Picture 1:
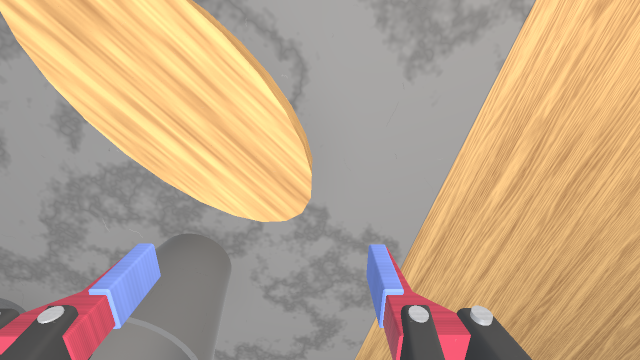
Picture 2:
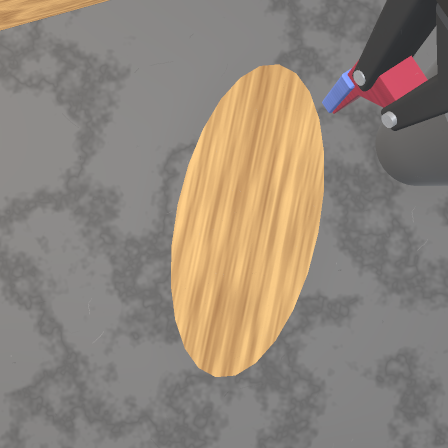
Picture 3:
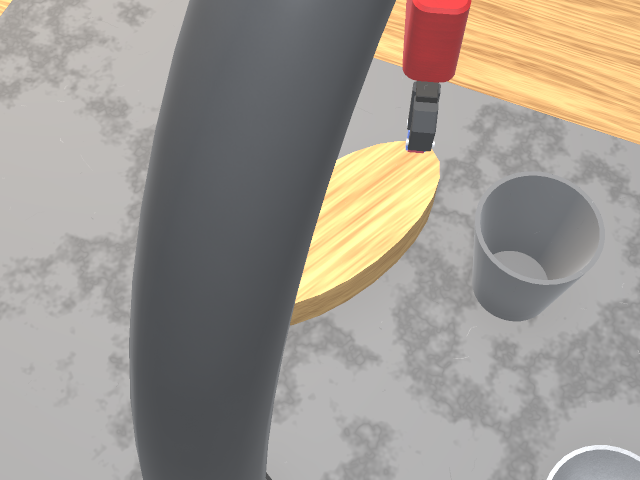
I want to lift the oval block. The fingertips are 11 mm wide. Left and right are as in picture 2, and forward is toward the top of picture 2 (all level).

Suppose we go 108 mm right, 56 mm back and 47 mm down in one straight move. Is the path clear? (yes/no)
no
